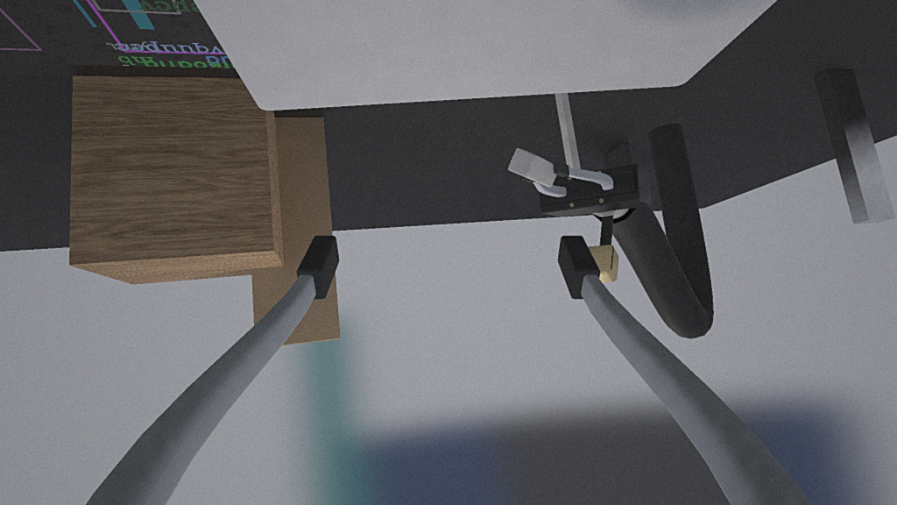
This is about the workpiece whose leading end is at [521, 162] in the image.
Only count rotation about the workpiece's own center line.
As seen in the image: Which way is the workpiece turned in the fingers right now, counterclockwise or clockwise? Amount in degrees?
30° clockwise
